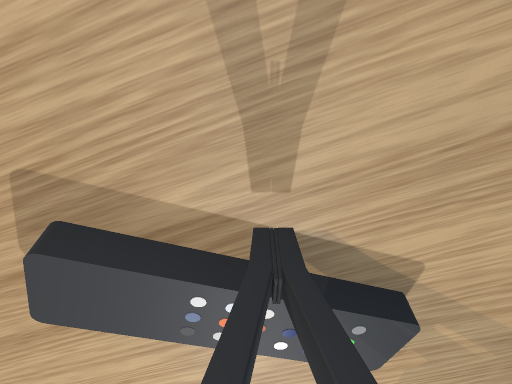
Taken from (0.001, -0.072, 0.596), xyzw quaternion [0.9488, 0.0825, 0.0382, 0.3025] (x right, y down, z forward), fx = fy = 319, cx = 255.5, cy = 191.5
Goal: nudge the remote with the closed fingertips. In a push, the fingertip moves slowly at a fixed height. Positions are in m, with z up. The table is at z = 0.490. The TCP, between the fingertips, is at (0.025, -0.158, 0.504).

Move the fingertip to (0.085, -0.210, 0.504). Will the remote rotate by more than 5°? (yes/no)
yes

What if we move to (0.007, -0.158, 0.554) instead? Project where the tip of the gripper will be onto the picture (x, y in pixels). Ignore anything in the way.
(216, 365)
